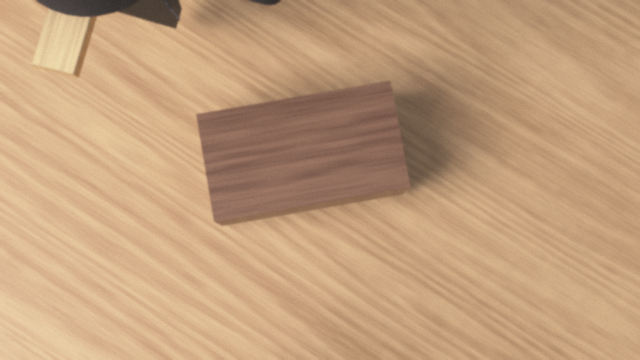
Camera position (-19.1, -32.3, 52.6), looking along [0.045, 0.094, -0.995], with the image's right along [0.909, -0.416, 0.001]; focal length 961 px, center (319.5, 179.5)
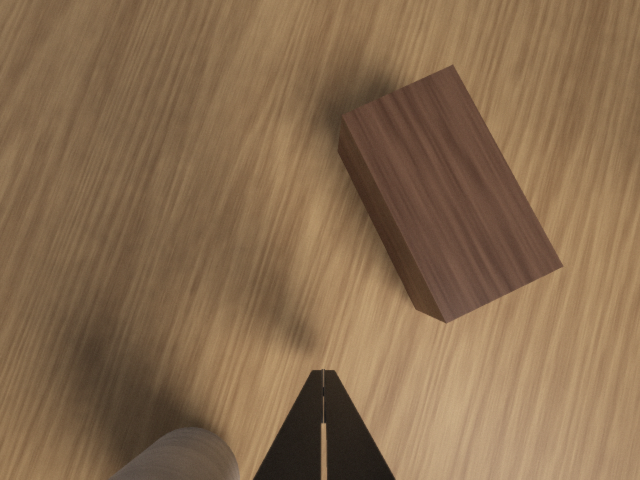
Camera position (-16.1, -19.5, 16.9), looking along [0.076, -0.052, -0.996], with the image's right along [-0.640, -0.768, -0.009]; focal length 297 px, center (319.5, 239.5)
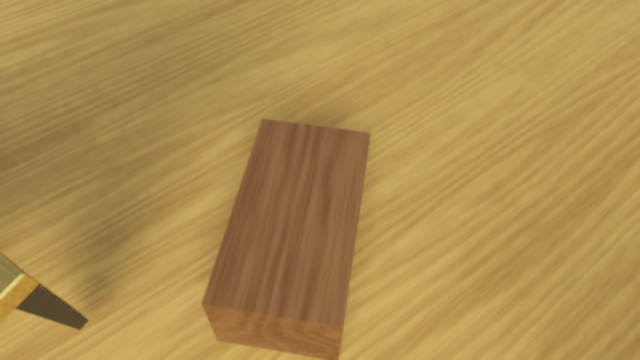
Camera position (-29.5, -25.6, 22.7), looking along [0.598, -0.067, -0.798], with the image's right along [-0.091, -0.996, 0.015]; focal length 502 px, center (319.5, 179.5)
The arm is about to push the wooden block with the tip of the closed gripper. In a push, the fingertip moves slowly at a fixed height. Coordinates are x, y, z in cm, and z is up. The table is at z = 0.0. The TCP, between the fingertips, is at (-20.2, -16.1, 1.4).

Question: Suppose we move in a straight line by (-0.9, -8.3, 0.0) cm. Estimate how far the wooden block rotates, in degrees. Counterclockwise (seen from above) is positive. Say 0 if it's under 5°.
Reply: 21
